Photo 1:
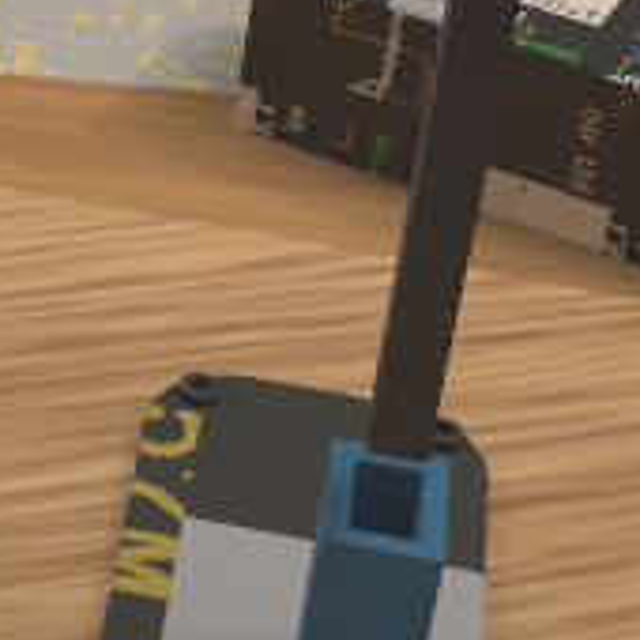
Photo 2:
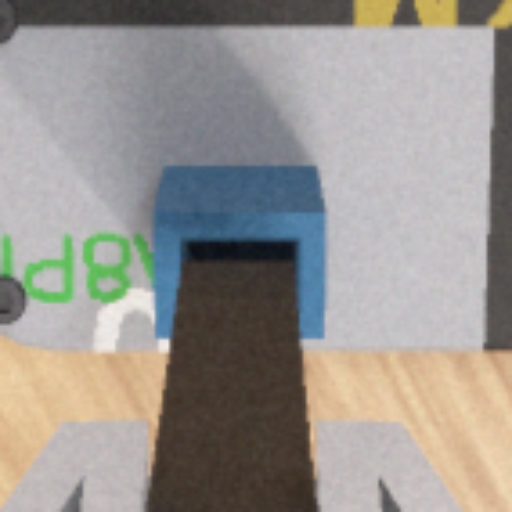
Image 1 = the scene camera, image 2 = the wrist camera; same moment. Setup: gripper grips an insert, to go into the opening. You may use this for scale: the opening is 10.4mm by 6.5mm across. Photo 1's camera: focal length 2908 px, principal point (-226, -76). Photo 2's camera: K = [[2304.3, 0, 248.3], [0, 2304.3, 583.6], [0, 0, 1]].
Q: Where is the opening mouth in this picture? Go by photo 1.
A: (387, 498)
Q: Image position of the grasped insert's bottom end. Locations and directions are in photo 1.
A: (398, 429)
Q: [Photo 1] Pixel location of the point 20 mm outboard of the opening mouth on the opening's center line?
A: (420, 330)
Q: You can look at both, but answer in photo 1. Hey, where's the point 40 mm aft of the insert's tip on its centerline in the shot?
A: (469, 69)
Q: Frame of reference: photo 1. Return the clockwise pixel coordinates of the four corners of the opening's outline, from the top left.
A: (356, 458), (424, 470), (419, 540), (349, 526)
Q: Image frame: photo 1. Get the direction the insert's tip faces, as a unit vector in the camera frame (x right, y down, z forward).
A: [-0.05, 0.87, 0.49]
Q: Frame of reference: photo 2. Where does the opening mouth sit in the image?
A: (239, 276)
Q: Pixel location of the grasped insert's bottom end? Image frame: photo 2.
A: (237, 293)
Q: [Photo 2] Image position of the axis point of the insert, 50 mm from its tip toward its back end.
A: (234, 451)
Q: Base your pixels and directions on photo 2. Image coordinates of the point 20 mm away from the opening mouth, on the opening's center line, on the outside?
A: (238, 325)
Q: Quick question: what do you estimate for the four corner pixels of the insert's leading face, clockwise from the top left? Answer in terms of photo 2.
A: (181, 261), (293, 261), (293, 326), (182, 326)
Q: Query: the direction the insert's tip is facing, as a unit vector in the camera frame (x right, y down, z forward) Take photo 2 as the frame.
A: [0.00, -0.32, 0.95]
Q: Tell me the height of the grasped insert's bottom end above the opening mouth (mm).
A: 8 mm
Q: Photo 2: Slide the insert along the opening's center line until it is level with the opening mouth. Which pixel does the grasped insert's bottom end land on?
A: (238, 274)
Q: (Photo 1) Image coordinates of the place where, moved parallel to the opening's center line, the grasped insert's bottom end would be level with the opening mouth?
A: (385, 499)
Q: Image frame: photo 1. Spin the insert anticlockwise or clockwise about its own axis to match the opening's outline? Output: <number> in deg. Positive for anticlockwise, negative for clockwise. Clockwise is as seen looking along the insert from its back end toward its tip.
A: 0
